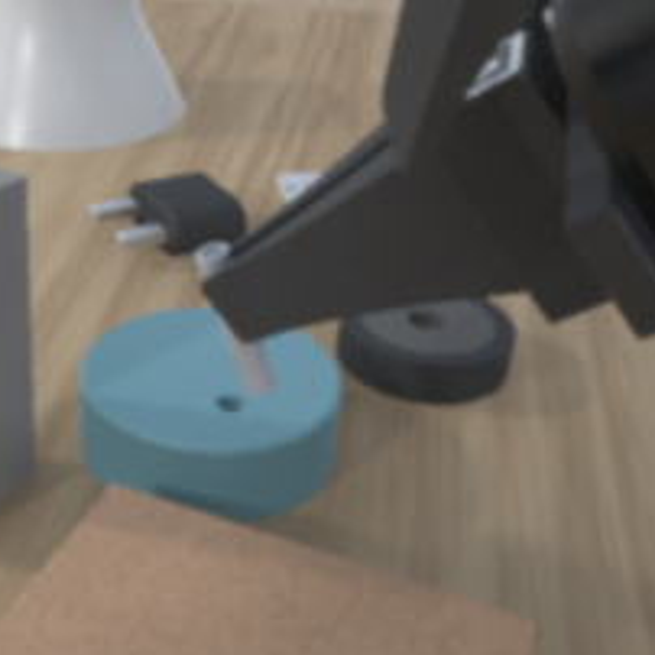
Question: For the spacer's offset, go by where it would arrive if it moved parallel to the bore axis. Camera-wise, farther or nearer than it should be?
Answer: Nearer

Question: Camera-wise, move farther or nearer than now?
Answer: Farther

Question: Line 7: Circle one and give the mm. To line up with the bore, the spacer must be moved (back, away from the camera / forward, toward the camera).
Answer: Back, away from the camera, 20.7 mm

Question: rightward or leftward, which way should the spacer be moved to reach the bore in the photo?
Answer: leftward

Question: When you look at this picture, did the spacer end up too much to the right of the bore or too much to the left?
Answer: right

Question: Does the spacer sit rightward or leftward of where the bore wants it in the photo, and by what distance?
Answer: Rightward, 6.1 mm

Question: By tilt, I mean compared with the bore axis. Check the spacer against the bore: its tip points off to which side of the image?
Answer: Right
